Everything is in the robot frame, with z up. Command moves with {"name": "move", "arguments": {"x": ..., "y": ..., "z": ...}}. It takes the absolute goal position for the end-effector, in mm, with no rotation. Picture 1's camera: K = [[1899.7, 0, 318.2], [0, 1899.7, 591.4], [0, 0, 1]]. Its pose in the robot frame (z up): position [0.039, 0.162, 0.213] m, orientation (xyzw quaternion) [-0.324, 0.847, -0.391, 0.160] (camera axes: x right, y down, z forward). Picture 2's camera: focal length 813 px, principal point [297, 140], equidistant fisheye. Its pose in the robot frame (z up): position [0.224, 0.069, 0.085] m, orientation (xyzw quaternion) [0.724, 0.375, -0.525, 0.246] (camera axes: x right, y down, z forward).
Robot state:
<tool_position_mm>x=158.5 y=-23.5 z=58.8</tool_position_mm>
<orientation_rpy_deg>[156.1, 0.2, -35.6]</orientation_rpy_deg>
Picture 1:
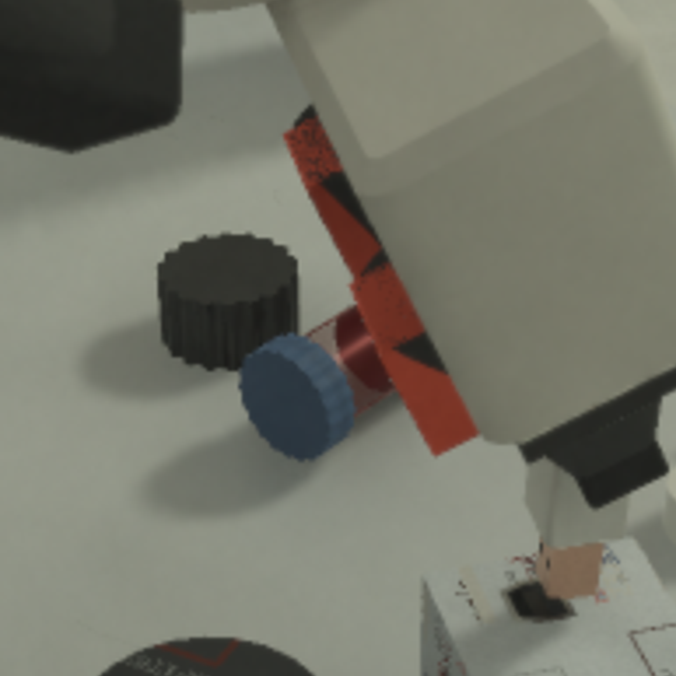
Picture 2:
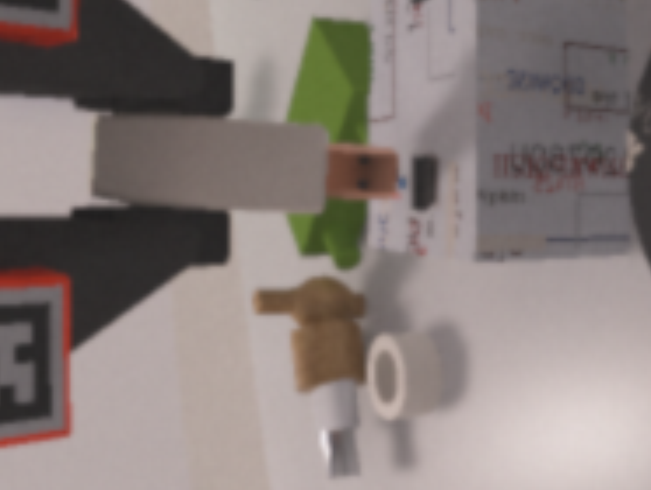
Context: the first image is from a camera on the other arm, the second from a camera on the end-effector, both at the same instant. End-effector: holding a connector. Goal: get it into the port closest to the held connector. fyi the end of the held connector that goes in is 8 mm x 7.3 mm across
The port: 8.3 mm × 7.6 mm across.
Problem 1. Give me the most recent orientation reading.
[156.1, 0.2, -35.6]
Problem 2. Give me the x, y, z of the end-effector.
x=158.5 y=-23.5 z=58.8
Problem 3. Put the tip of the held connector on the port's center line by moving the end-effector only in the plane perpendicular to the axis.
{"name": "move", "arguments": {"x": 161.7, "y": -21.1, "z": 58.8}}
